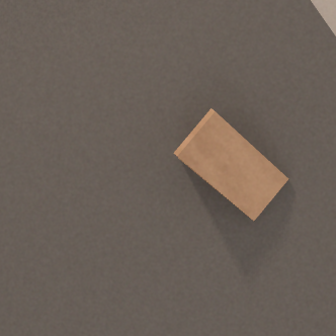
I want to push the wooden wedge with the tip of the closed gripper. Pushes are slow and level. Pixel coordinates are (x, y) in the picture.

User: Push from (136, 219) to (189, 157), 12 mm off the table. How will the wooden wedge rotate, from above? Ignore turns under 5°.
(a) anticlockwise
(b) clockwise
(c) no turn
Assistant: b
